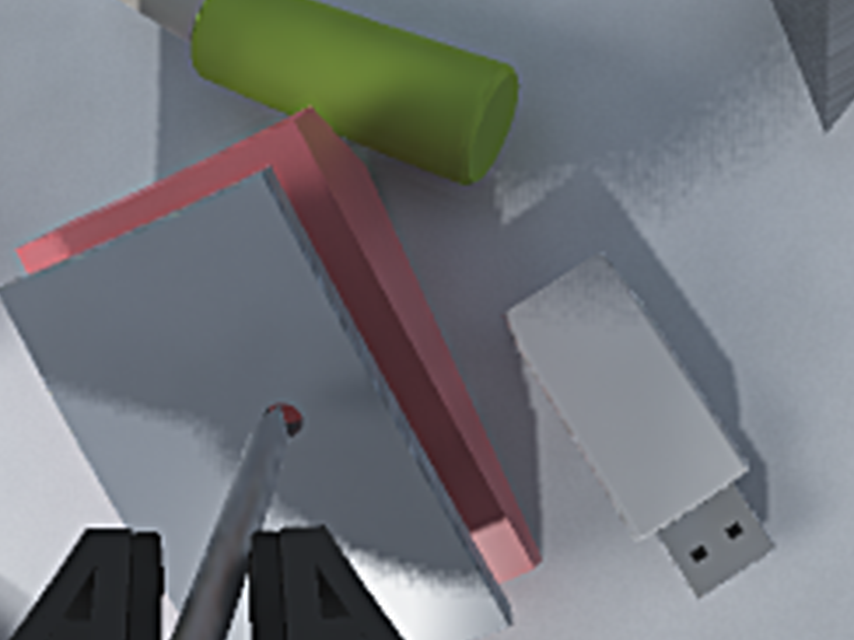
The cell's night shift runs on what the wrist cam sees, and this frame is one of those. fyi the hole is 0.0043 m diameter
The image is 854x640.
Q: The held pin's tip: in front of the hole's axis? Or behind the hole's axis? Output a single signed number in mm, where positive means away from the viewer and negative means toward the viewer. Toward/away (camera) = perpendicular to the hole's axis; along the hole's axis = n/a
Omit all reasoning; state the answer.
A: -2
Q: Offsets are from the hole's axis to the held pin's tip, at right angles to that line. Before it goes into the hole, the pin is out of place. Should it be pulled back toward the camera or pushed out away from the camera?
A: Pushed out
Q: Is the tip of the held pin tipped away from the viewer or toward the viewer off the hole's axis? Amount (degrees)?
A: toward, 10°
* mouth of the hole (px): (282, 421)
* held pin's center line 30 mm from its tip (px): (213, 597)
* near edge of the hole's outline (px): (289, 404)
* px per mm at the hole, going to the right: 9.4
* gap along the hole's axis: 2 mm
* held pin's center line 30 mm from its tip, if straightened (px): (219, 550)
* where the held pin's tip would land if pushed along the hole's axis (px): (281, 400)
